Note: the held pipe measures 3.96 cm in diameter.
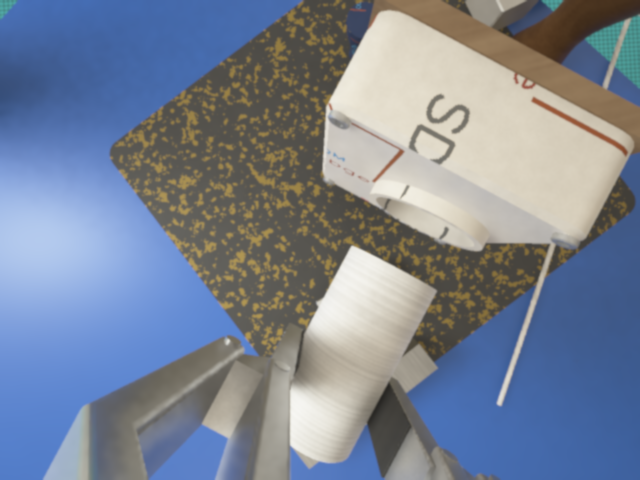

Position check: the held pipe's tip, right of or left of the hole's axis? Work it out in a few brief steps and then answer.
Tip at (392, 267), hole at (422, 222)
Gap along the axis ≈ 23.0 mm
Pushed straight in, it lands at (418, 220)
Its miss has a component of 4.9 px left
Scale that way ≈ 2.41 px/mm
Offset = 4.9 / 2.41 = 2.0 mm
Final answer: left
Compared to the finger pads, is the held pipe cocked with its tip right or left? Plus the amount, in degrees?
0°
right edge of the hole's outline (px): (472, 246)
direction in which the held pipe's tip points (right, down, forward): [0.47, -0.88, 0.00]
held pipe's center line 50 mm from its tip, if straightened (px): (337, 372)
